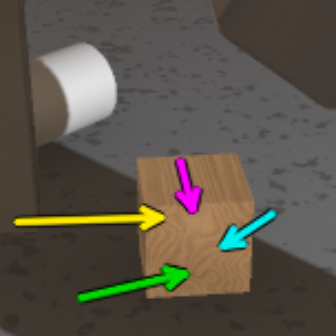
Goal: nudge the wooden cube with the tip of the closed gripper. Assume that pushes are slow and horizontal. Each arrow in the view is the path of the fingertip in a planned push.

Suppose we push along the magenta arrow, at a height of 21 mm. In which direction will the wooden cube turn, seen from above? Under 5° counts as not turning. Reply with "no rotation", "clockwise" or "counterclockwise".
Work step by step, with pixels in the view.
The push goes from [180, 161] to [192, 209].
In the view, it goes mostly down.
The center of mass is at [192, 224]. Projected to the push's height, it's at [192, 212].
The push's line passes through the center of mass.
Pushing down, through the center of mass, slides it with almost no turn.
Answer: no rotation
